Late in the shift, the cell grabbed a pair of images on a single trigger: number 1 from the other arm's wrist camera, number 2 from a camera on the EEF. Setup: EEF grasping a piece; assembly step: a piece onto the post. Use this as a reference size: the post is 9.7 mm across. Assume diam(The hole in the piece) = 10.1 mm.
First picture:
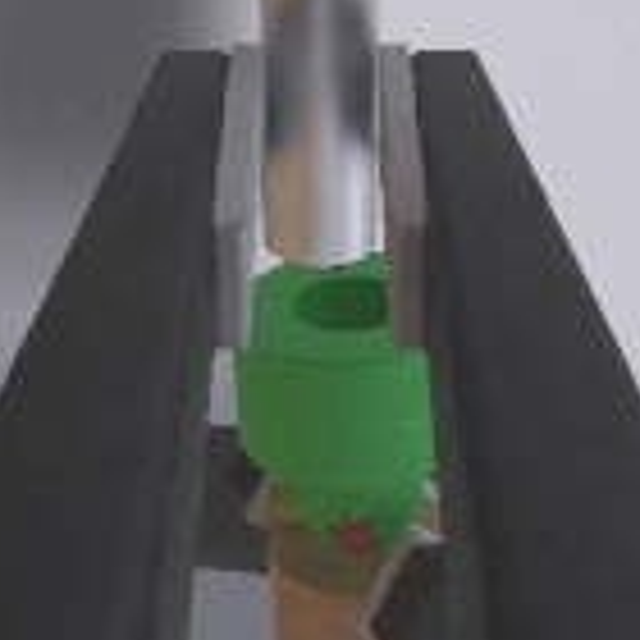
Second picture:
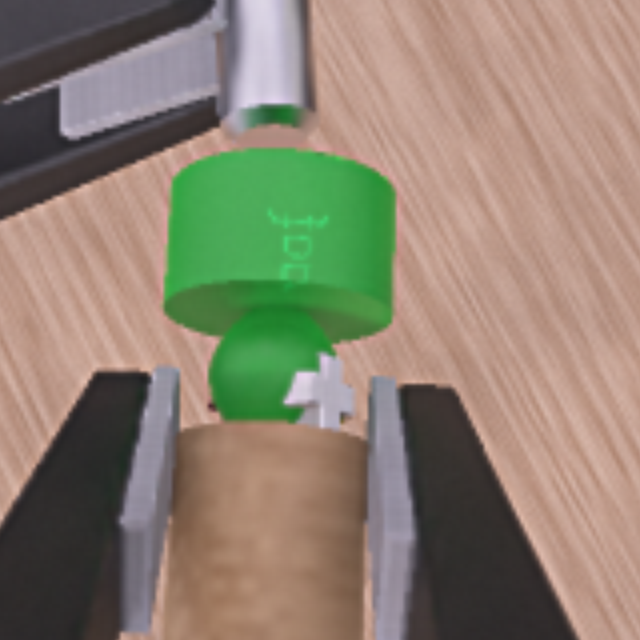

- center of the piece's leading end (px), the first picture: [349, 302]
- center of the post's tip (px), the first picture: [319, 251]
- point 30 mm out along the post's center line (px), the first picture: [319, 535]
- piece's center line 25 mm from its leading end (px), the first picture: [362, 547]
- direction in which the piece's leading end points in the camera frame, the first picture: [-0.05, -0.95, -0.31]
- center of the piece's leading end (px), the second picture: [283, 190]
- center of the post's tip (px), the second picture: [270, 139]
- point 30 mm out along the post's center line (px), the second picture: [289, 445]
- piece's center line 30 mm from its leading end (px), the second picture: [268, 512]
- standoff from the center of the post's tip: 6.7 mm
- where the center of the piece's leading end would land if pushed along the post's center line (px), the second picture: [279, 123]
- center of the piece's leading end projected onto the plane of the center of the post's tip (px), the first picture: [350, 236]
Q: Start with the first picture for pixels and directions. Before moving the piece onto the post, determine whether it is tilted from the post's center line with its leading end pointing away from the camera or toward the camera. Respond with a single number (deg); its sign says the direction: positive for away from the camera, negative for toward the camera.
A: 5.0
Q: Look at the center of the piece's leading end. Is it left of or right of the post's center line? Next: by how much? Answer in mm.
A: right, 2.6 mm
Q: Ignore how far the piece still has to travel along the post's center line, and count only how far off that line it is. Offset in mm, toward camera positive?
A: -2.5 mm
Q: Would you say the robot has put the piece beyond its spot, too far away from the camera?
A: Yes
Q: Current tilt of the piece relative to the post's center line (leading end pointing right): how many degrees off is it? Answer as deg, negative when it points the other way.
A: -3.1
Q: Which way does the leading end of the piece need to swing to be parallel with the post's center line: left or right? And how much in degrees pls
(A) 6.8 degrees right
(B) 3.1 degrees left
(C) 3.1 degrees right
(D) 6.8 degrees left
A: C
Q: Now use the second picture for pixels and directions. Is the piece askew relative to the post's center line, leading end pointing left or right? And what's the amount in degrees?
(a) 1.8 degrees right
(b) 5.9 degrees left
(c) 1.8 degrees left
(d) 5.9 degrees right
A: d
